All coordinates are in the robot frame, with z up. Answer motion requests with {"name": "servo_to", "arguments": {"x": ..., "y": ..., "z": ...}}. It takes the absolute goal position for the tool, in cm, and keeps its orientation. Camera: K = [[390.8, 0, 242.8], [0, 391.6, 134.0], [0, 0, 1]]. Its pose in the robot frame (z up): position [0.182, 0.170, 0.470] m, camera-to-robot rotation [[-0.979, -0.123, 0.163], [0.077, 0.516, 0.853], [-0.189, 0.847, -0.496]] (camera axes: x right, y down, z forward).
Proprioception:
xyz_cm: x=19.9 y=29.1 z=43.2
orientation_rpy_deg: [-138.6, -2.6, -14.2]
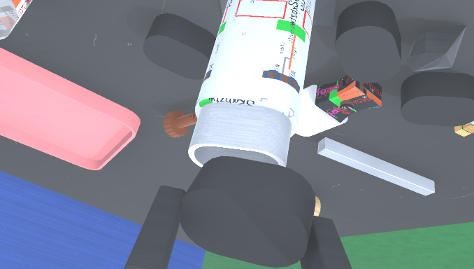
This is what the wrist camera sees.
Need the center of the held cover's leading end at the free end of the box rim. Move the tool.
{"name": "servo_to", "arguments": {"x": 20.7, "y": 29.1, "z": 42.2}}
